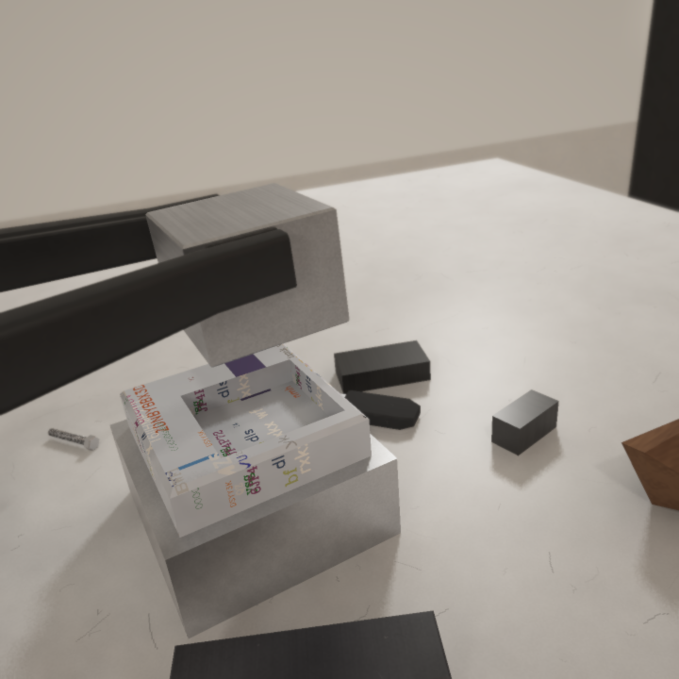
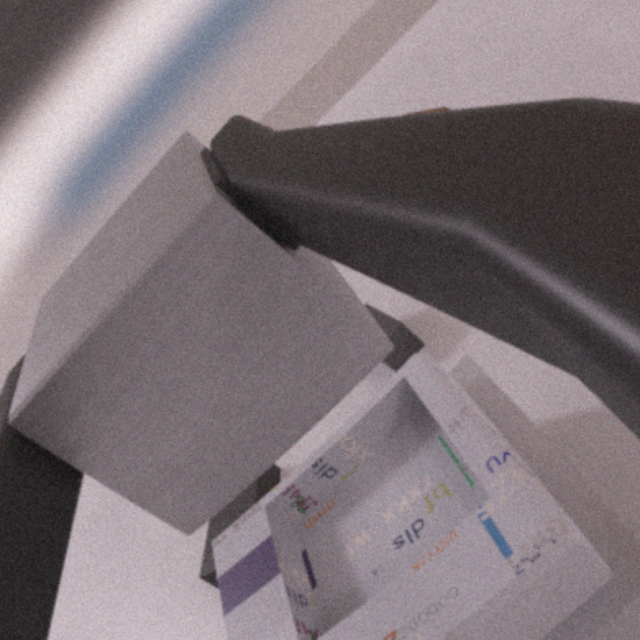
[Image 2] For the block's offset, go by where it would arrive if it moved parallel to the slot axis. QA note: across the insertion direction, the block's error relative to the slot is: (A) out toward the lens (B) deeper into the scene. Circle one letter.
A
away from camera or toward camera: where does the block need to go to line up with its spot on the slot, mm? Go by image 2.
away from camera, 1.4 mm
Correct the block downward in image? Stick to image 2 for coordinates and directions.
Yes
